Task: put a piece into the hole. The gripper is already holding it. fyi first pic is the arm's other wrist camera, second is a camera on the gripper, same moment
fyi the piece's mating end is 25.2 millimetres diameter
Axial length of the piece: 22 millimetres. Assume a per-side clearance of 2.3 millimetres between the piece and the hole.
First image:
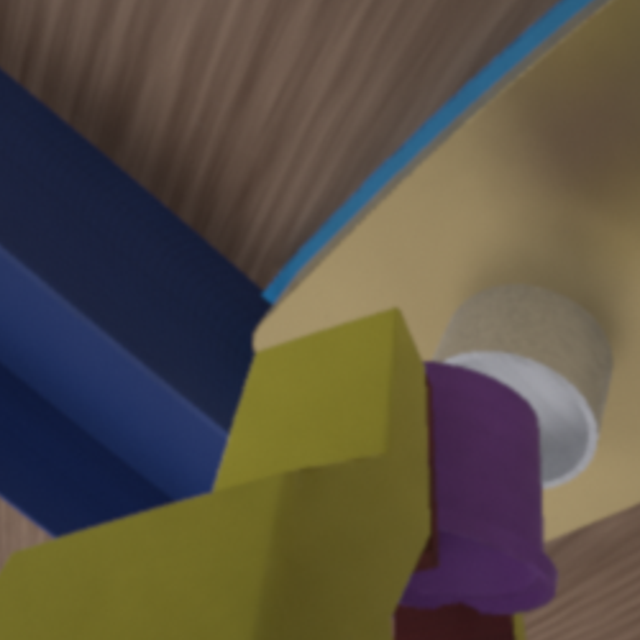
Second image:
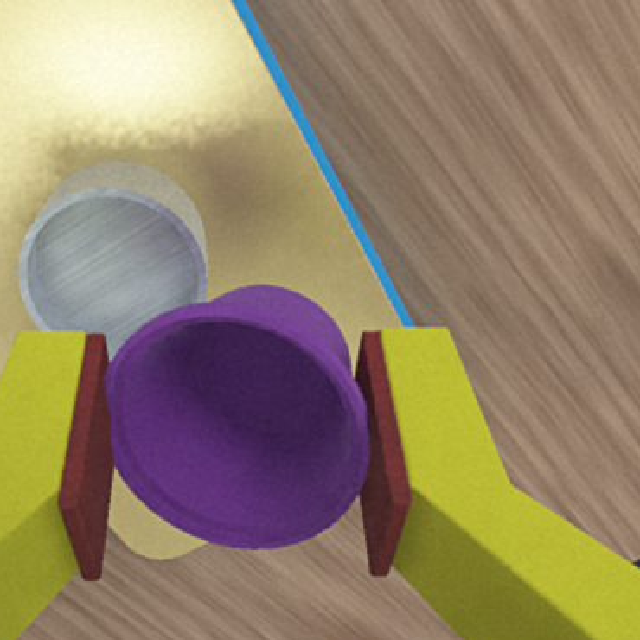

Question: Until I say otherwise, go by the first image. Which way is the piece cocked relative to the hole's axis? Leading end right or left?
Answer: Left

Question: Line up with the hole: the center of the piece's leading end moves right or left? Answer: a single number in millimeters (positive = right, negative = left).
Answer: 9.1

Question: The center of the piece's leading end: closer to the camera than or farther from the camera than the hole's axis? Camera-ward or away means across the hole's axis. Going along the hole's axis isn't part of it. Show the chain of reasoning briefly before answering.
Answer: The first image: leading end at [443, 414], hole at [504, 426]
The second image: leading end at [267, 364], hole at [113, 282]
Let g be the gap along the axis, d the offset away from the first image's camera, and s the offset to the right in the first image
s ≈ -9.1 mm
In the first image it looks 1.1 mm out along the axis: 0.71 g + 0.7 d + 0.03 s = 1.1
In the second image it looks 25.0 mm across the axis (right is positive): -0.98 d - 0.2 s = 25.0
Solving: g = 25.3 mm, d = -23.7 mm
Answer: Closer

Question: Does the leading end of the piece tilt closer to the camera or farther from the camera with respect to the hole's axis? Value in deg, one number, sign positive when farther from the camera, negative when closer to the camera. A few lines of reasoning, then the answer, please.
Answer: If it were straight, the piece would be seen about 46° from end-on
It's seen about 62° from end-on
Its back end leans 62 - 46 = 16° farther from the camera, so its leading end points closer to the camera
Answer: -16
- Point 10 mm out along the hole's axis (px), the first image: [490, 466]
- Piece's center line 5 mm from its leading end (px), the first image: [436, 447]
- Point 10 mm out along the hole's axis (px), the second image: [107, 304]
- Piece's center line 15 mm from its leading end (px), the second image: [242, 413]
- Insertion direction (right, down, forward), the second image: [-0.06, -0.51, 0.86]
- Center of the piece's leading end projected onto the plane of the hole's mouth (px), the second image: [255, 301]
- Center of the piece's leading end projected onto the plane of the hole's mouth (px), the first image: [489, 305]

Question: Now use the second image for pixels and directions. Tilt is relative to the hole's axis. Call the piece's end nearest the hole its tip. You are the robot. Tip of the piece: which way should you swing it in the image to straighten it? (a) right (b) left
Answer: b

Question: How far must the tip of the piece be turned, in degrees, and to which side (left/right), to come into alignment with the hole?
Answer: 18 degrees, left
